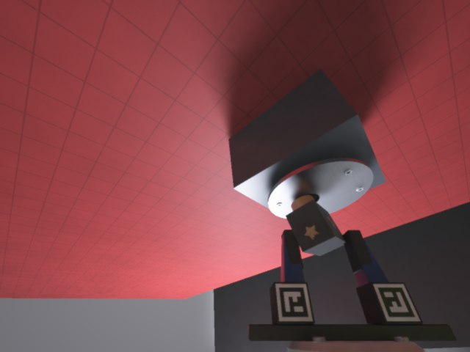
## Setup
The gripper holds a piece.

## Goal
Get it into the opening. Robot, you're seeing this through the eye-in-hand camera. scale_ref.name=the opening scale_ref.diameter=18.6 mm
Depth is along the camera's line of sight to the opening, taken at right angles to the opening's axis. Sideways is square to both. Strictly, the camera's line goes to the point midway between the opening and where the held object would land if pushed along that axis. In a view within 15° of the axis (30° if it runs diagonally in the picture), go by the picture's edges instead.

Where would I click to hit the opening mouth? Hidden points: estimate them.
(306, 200)
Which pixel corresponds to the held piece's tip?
(301, 201)
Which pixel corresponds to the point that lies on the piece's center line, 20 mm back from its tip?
(315, 227)
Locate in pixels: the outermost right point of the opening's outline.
(319, 196)
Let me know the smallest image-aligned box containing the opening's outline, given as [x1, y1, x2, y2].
[293, 193, 319, 207]
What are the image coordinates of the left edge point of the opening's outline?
(293, 204)
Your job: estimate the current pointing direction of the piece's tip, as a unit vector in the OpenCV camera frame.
[-0.27, -0.76, 0.59]
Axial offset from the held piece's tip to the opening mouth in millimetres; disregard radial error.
1.9 mm
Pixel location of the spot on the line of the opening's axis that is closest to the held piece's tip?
(307, 203)
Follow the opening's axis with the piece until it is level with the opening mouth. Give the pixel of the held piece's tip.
(300, 199)
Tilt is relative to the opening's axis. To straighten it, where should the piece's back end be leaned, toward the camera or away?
It should be leaned toward the camera.
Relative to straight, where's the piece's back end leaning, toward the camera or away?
It's leaning away from the camera.
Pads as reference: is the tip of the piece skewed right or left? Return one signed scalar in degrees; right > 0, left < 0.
-15.9
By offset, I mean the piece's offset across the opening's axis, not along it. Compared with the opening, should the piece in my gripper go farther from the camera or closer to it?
It should go farther from the camera.
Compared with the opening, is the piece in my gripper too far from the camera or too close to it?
It's too close to the camera.
